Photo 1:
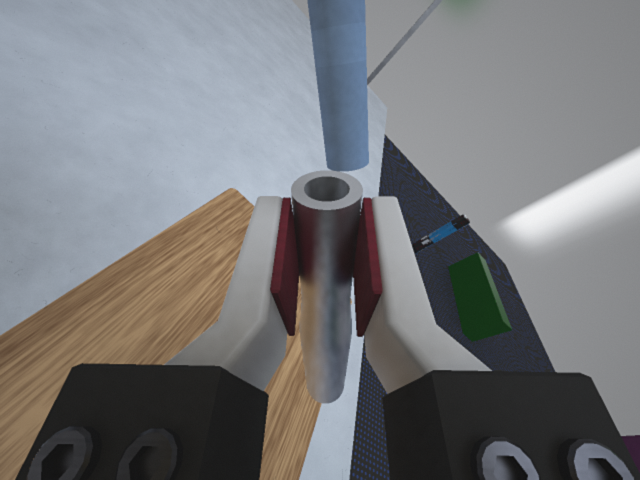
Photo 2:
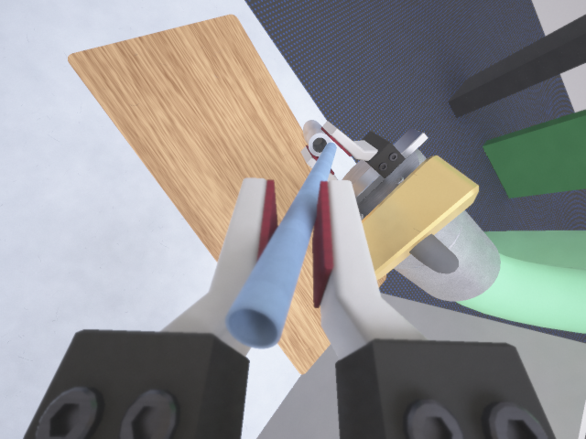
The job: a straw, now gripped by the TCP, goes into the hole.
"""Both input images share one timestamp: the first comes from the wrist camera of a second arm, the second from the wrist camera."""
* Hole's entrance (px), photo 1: (326, 188)
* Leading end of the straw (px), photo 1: (347, 163)
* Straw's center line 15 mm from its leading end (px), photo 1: (339, 44)
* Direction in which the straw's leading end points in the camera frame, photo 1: [0.13, 0.81, 0.57]
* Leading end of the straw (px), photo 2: (330, 148)
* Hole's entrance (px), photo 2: (319, 145)
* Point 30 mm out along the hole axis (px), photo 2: (324, 154)
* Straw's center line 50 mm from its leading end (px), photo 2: (321, 169)
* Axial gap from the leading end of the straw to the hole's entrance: 7.5 mm
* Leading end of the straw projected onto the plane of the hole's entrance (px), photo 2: (329, 146)
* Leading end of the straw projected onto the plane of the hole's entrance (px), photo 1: (345, 203)
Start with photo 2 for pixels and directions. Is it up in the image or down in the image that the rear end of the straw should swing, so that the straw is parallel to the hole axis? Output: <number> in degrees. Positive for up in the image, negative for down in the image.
0
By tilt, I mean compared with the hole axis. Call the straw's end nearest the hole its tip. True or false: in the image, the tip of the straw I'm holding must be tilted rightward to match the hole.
False
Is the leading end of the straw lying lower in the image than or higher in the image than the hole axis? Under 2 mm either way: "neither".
neither
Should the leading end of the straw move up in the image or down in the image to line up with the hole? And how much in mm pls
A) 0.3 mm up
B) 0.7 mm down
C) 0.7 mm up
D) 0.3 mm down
C
